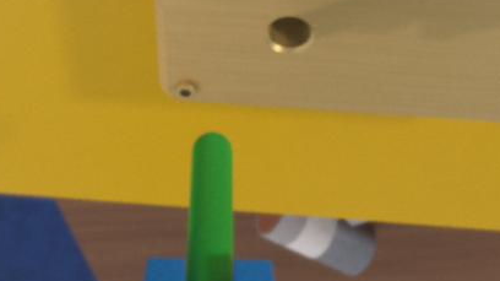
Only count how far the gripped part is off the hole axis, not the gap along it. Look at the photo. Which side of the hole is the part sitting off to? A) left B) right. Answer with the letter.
A

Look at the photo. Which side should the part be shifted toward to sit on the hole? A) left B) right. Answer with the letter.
B

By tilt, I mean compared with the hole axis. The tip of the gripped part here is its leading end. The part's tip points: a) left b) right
a

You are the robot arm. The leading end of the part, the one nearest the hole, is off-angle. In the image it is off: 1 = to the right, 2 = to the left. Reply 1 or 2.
2

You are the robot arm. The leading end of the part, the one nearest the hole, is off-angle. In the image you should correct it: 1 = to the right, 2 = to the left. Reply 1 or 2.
1

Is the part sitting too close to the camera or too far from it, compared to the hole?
Too far
